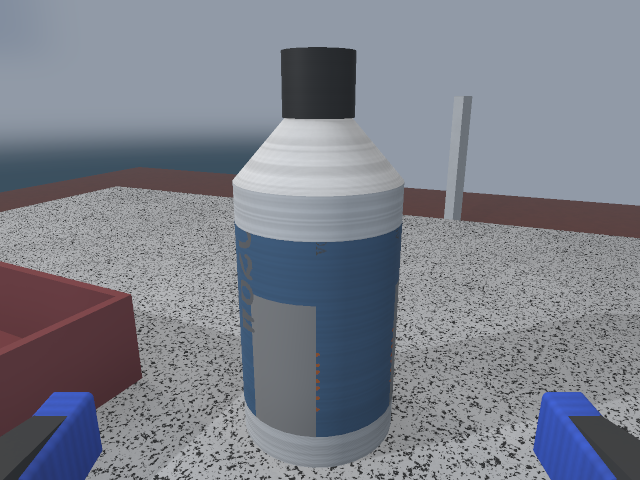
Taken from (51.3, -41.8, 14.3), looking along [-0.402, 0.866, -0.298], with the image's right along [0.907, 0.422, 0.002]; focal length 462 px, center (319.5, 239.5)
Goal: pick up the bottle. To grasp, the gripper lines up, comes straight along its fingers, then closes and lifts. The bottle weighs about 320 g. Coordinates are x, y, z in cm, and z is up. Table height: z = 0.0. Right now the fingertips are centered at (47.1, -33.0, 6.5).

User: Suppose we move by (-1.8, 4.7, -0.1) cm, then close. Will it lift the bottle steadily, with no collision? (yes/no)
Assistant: no

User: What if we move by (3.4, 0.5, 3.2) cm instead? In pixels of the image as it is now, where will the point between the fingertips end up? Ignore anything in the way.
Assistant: (476, 327)

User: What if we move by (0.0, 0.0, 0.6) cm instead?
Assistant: (318, 402)

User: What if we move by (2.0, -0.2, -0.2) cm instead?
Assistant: (392, 460)

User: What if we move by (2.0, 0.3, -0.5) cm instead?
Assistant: (397, 455)

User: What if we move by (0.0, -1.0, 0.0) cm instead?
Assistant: (300, 447)

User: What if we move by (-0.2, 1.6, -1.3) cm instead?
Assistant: (334, 423)

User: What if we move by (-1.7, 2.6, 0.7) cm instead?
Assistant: (304, 338)
